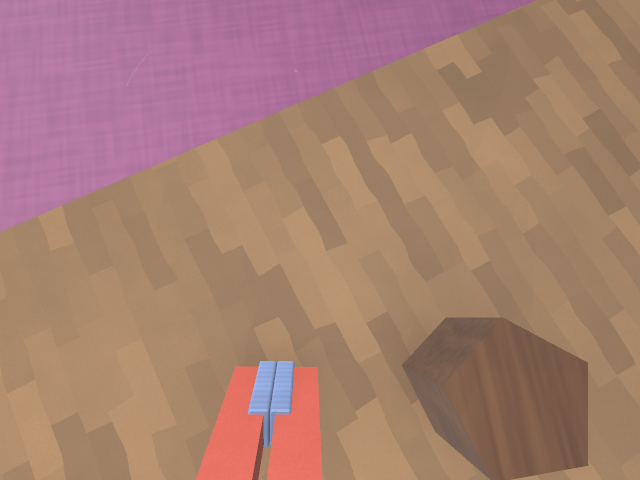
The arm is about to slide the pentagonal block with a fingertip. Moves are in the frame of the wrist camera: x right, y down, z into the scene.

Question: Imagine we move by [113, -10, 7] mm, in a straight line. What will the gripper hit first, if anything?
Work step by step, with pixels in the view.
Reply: Path of the gripper's tip: [277, 376] to [560, 343]
Height above the table: 6 mm to 6 mm
After 36 mm, a finger hits the pentagonal block at [408, 368].
Answer: The pentagonal block
